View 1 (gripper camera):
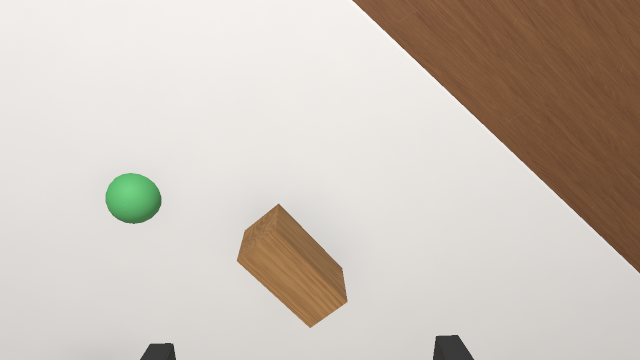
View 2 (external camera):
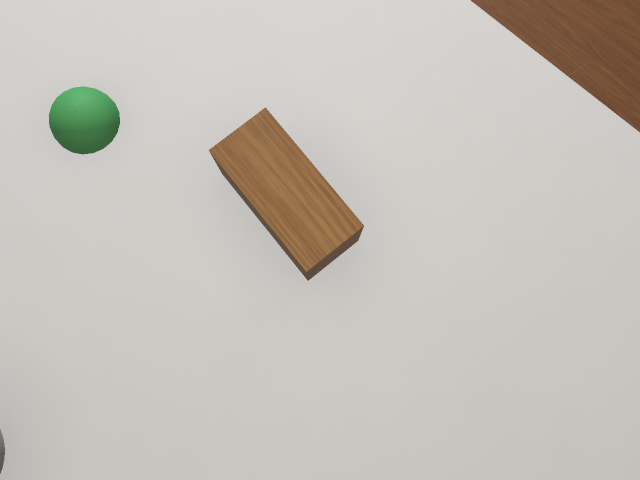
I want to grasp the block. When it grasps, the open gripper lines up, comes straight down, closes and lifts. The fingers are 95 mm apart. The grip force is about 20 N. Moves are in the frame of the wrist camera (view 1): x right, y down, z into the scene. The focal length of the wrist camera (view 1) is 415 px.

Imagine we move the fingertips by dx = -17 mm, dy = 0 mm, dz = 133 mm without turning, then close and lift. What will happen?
It's held firmly, and lifts cleanly.
